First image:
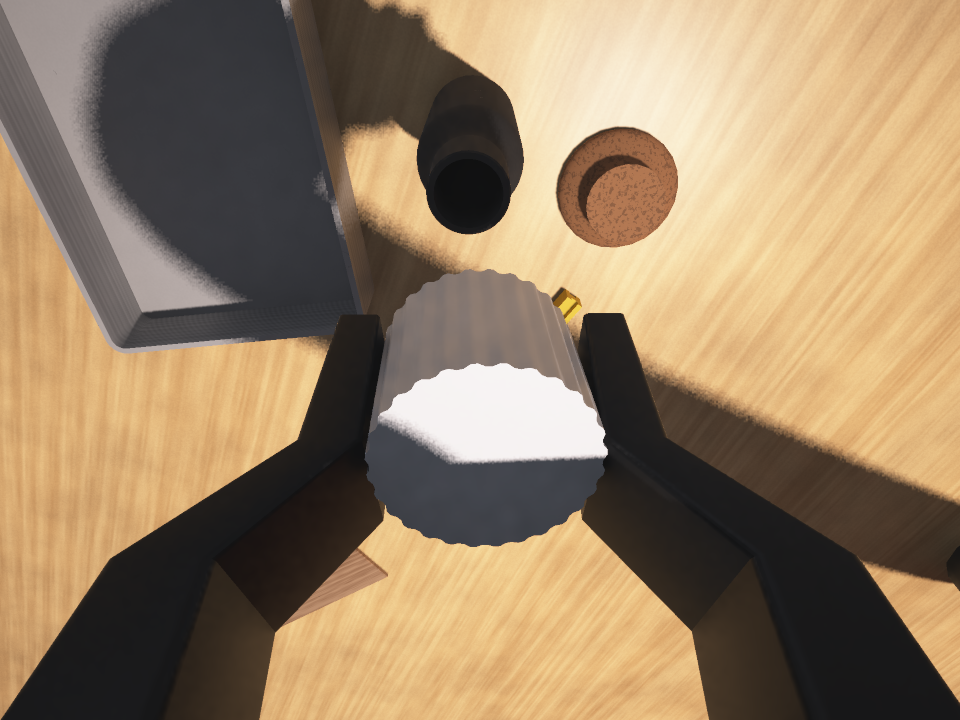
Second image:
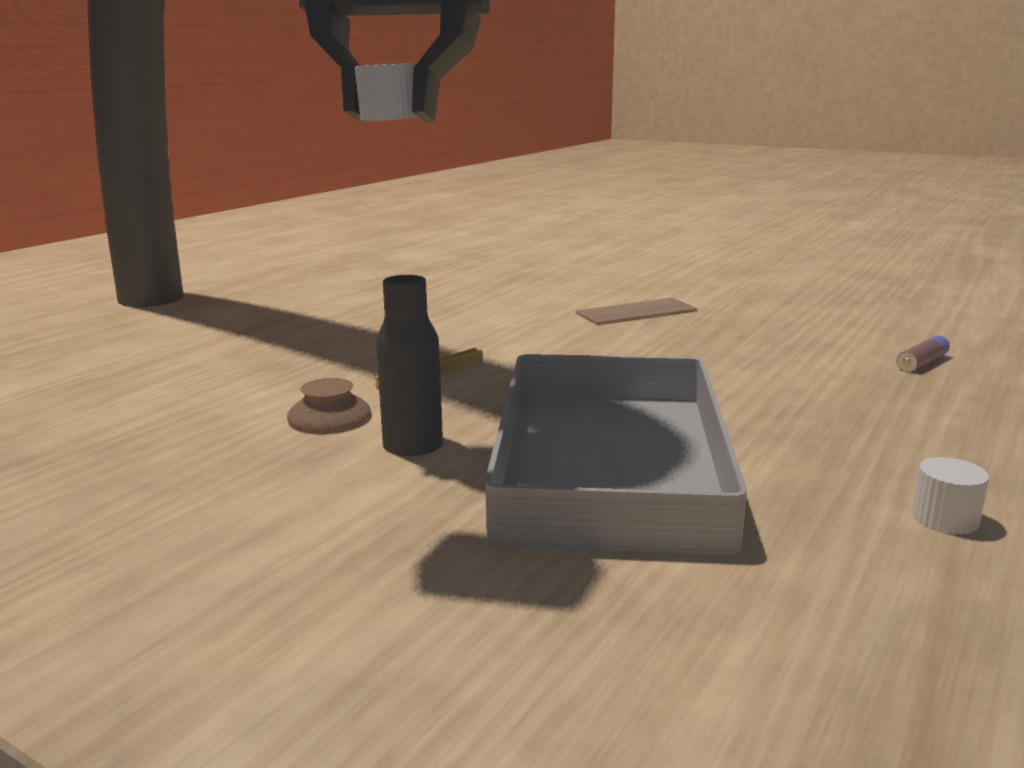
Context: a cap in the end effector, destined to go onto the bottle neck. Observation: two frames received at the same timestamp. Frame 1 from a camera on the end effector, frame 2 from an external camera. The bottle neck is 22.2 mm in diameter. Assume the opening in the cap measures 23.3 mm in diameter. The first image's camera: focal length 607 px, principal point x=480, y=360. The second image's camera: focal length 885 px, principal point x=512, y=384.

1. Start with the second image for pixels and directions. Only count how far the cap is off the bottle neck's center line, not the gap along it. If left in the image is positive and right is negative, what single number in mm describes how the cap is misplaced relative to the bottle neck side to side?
+2.6 mm
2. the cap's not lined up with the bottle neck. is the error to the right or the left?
to the left
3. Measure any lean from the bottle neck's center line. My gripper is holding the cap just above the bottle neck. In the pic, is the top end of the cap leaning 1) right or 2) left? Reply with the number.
2
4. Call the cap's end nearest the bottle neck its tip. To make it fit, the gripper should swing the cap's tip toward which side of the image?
Left
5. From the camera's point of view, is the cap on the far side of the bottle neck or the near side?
The far side
